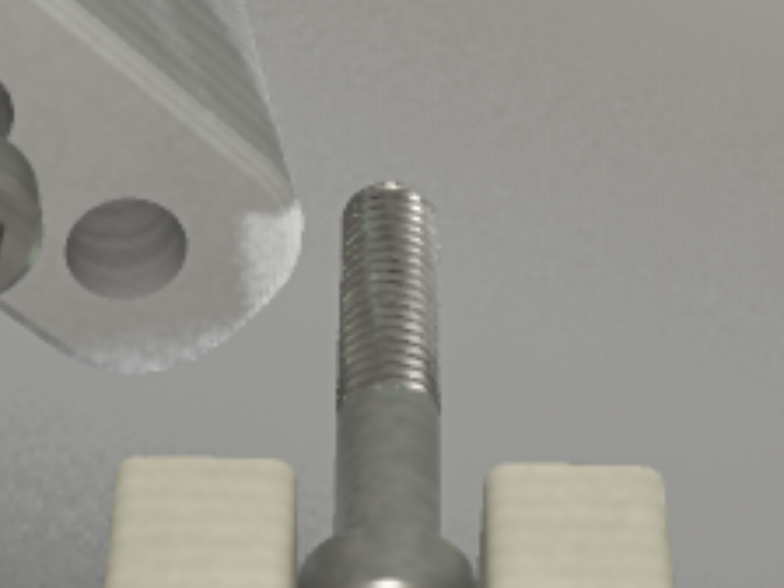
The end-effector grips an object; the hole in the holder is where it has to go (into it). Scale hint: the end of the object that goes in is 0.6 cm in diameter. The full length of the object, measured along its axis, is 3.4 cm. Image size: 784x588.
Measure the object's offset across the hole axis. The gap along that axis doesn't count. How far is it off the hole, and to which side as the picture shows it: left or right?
16 mm to the right

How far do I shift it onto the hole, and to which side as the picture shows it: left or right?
16 mm to the left

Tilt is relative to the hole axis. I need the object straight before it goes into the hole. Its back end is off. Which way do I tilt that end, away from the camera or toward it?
Toward the camera.

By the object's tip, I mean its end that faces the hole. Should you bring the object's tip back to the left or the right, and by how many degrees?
The left, 12°

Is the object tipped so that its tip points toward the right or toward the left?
Its tip points toward the right.
